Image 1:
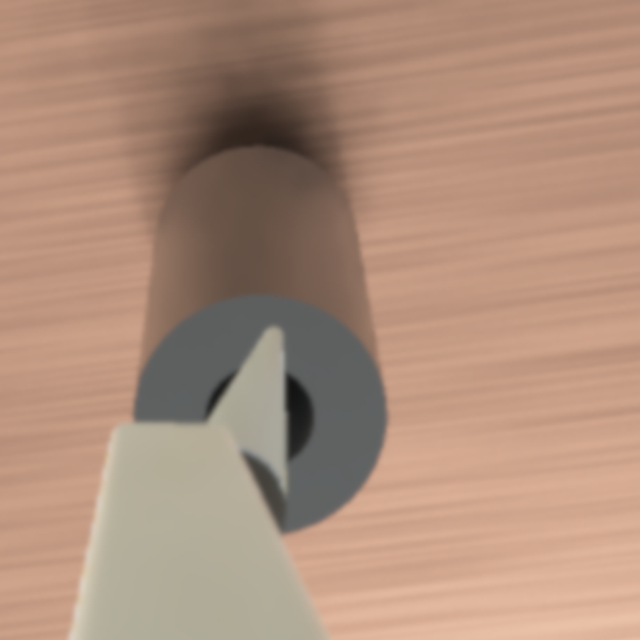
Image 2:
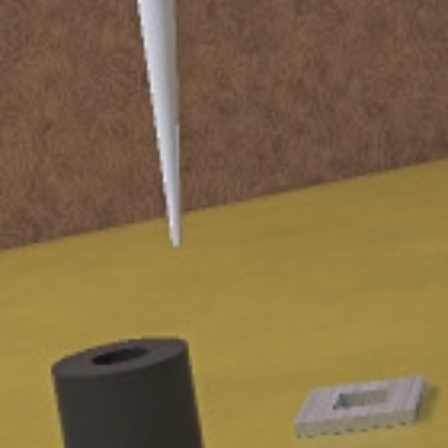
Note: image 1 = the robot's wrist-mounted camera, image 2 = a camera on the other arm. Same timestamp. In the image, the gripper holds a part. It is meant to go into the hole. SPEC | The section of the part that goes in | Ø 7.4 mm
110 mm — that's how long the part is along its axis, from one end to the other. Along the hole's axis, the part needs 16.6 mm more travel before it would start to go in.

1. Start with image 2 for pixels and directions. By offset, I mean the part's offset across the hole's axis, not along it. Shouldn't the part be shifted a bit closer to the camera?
Yes

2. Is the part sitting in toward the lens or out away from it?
out

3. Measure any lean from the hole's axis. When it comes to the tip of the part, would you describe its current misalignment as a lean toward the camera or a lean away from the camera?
Toward

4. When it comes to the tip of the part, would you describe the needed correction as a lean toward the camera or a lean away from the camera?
Away

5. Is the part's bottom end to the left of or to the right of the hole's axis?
Right

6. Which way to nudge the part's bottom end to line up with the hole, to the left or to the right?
Left

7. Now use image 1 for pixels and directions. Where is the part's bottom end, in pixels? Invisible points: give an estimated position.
[273, 336]

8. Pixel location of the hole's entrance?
[259, 418]

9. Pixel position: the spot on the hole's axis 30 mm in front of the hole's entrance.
[262, 535]

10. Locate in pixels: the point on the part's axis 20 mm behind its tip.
[259, 387]

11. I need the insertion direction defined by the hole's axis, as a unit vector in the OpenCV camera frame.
[0.07, -0.34, 0.94]

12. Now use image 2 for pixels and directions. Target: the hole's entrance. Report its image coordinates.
[119, 356]

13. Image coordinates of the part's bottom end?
[177, 245]

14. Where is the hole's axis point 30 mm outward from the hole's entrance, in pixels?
[91, 180]

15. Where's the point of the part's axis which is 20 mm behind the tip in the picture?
[167, 127]

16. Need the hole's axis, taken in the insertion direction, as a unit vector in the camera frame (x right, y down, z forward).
[0.13, 0.98, 0.12]

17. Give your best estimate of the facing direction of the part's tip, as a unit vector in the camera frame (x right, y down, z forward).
[0.08, 1.00, 0.02]

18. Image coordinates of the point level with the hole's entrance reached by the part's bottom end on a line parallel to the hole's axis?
[192, 340]

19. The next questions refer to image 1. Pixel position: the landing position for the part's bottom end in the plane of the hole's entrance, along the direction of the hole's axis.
[271, 283]

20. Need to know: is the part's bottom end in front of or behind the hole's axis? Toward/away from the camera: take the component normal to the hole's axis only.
In front

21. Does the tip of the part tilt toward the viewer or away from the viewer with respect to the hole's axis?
Away

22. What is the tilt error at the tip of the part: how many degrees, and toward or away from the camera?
5° away from the camera
